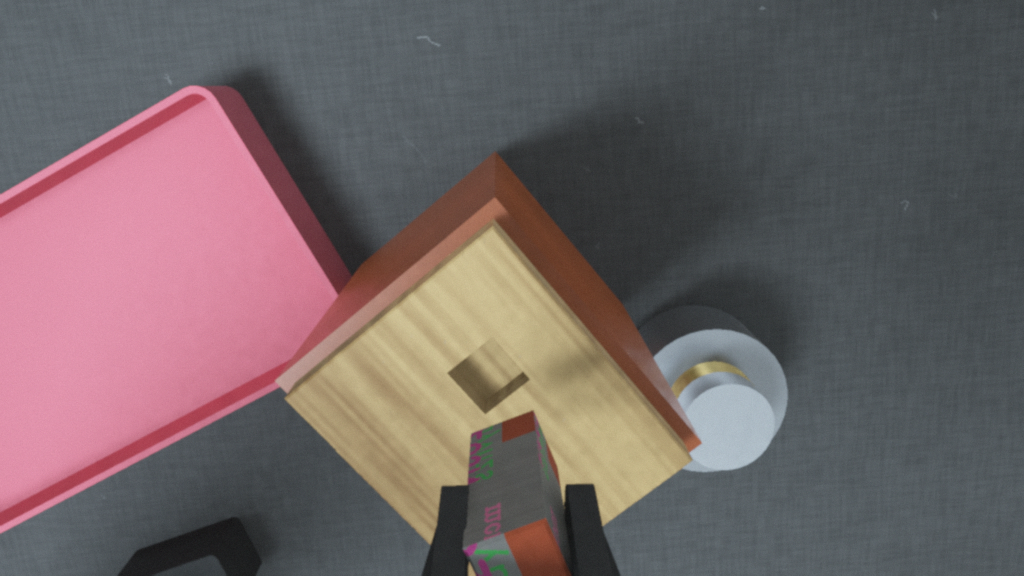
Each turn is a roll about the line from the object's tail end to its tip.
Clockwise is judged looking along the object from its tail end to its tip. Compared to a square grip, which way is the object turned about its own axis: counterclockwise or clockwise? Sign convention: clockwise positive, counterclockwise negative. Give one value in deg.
-22
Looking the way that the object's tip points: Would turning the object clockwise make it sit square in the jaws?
yes
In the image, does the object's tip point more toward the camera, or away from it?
away
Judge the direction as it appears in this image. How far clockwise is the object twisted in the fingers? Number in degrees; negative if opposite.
-22
